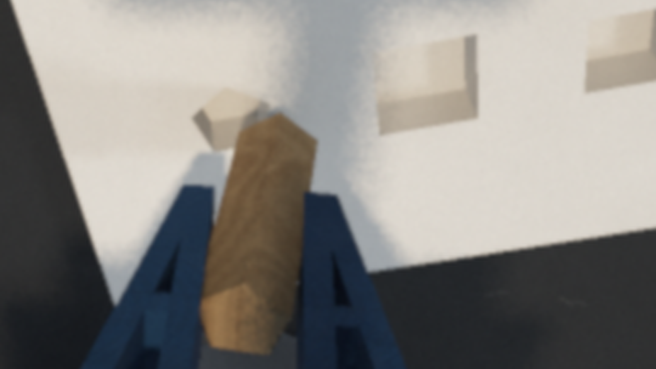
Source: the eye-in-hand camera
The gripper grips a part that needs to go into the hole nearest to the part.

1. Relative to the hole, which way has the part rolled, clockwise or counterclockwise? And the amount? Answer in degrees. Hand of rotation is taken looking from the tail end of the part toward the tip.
clockwise, 11°
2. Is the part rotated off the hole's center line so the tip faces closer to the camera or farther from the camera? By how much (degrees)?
farther, 3°
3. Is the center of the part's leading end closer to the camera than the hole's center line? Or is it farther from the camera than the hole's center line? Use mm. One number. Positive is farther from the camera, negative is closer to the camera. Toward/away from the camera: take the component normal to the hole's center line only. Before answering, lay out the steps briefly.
Tip at (277, 145), hole at (232, 121)
Gap along the axis ≈ 5.4 mm
Pushed straight in, it lands at (274, 124)
Its miss has a component of 9.1 px farther from the camera
Scale that way ≈ 5.45 px/mm
Offset = 9.1 / 5.45 = 1.7 mm
=> 1.7
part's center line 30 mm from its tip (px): (250, 279)
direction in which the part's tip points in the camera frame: [0.21, -0.61, 0.76]
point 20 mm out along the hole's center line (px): (241, 204)
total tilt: 12°
